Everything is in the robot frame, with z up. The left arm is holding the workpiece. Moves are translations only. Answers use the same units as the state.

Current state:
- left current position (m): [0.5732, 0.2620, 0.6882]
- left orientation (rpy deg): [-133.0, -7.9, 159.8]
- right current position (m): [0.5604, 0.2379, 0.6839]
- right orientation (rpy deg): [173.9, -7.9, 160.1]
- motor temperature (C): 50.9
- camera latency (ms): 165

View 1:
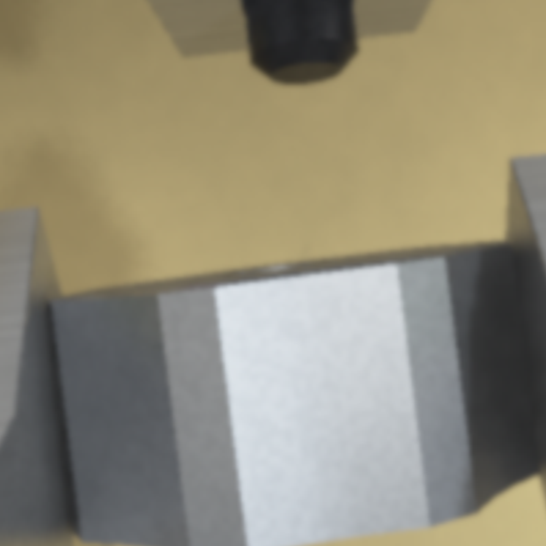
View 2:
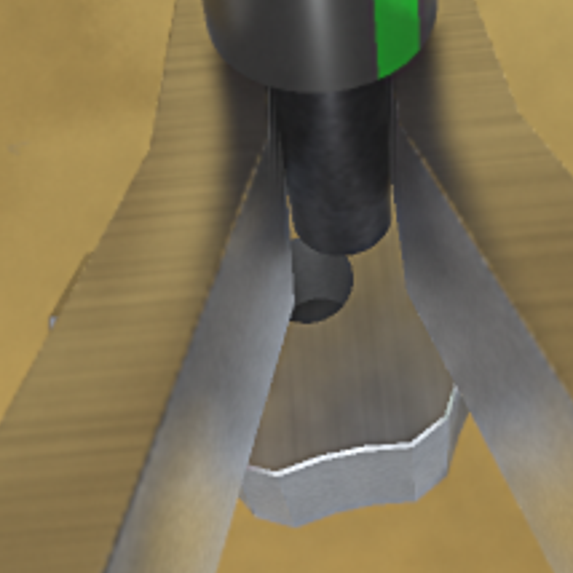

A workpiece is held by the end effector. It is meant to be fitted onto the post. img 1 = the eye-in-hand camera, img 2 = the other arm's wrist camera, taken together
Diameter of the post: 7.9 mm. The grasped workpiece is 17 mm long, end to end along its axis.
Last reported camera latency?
165 ms
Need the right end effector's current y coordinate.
0.2379
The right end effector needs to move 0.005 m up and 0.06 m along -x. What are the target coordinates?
[0.5004, 0.2379, 0.6889]
